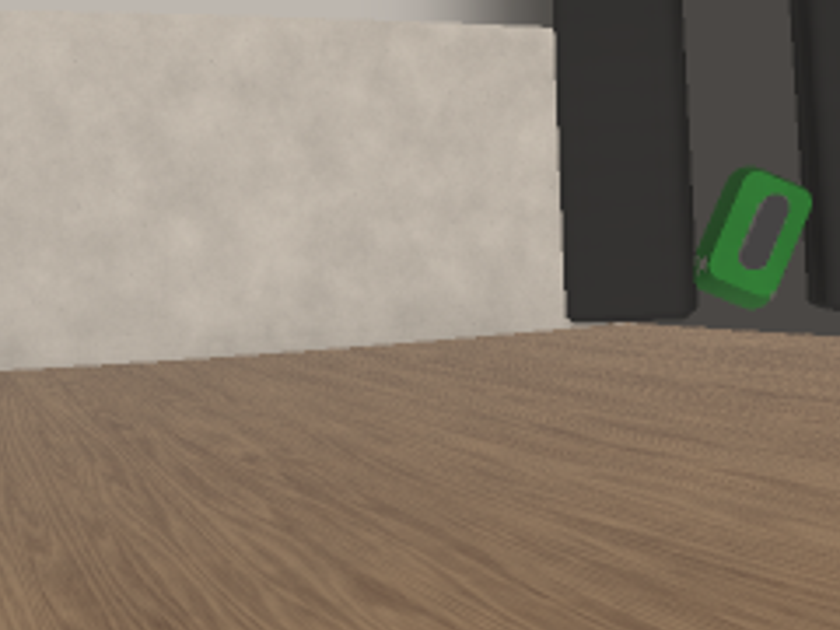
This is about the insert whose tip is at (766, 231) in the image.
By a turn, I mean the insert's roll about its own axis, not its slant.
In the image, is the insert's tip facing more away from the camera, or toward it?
Toward
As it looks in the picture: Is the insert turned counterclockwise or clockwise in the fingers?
Clockwise
